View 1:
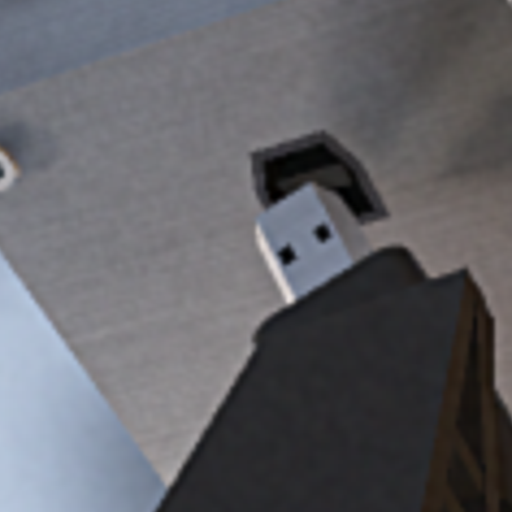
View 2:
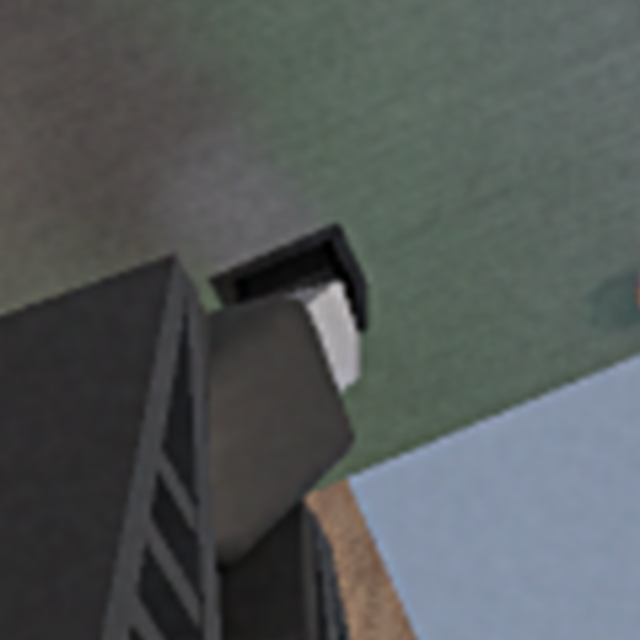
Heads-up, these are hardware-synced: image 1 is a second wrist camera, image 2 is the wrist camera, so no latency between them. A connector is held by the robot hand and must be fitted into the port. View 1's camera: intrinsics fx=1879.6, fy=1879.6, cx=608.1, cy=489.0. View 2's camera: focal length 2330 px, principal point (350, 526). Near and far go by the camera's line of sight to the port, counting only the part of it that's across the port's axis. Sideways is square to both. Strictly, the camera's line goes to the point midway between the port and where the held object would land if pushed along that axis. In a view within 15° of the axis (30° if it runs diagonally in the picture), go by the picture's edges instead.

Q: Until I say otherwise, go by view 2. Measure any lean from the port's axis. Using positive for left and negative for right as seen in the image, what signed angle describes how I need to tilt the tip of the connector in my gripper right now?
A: 27°

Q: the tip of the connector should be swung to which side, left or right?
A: left

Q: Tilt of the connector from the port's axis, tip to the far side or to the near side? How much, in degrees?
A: 21 degrees to the far side
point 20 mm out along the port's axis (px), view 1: (262, 325)
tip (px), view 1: (300, 221)
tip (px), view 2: (309, 338)
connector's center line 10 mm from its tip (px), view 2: (254, 382)
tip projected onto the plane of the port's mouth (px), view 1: (312, 187)
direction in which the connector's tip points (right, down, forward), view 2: [0.37, -0.38, 0.85]
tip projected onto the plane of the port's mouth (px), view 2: (298, 301)
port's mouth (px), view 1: (313, 187)
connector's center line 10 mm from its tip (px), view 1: (342, 302)
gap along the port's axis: 5.3 mm

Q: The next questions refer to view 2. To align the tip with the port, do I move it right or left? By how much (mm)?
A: 0.0 mm
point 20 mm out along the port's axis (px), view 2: (341, 450)

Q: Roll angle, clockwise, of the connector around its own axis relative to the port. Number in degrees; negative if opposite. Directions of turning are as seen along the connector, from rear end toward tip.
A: 0

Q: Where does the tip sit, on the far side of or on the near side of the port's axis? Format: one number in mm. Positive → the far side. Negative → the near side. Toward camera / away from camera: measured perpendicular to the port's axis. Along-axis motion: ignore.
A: 0.0
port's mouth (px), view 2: (298, 301)

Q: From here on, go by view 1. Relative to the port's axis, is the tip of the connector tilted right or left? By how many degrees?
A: 33 degrees left
